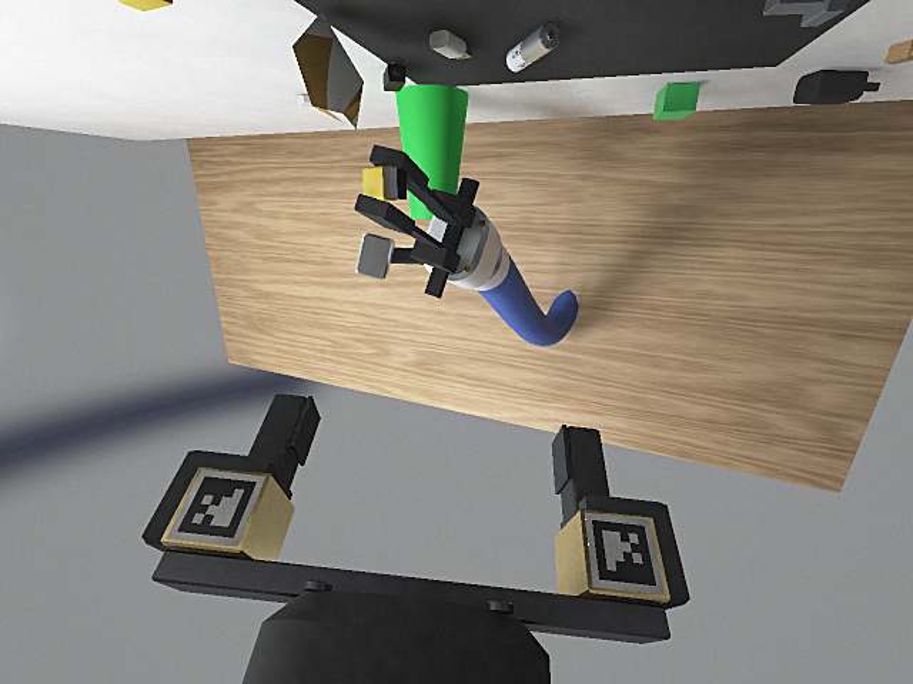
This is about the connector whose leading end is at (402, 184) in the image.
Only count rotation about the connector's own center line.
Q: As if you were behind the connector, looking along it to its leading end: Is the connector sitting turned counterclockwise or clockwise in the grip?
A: Clockwise

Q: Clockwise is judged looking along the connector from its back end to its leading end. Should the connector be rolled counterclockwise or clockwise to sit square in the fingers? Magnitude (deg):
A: 22 deg counterclockwise

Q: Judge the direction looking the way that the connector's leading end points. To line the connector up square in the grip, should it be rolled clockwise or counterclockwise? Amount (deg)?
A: 22 deg counterclockwise

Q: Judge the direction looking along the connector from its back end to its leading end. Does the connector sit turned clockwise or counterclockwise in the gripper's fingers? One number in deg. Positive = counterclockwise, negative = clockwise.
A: -22
